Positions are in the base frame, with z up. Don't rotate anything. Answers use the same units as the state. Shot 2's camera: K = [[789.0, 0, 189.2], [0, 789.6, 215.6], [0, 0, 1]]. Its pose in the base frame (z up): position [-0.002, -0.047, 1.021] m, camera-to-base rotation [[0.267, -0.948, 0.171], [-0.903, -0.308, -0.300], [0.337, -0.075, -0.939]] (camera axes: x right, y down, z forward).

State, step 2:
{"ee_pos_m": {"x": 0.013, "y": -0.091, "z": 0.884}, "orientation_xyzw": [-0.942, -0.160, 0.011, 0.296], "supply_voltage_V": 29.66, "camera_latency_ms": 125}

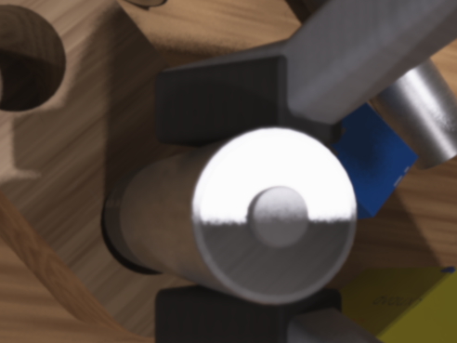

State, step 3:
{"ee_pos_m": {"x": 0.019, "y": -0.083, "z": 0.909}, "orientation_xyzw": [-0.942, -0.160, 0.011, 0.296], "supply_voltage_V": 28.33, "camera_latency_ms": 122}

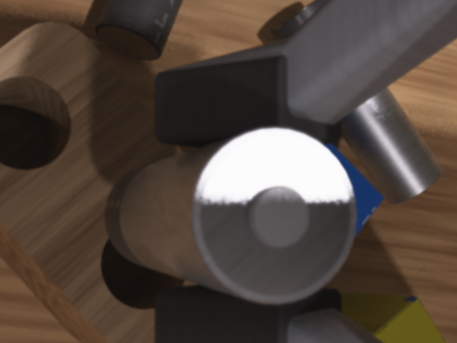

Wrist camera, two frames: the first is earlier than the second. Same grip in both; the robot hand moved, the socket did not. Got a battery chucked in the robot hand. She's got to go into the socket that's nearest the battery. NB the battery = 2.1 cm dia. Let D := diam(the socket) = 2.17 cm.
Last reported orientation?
[-0.942, -0.160, 0.011, 0.296]

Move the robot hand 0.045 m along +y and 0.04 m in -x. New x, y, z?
{"x": -0.021, "y": -0.038, "z": 0.909}
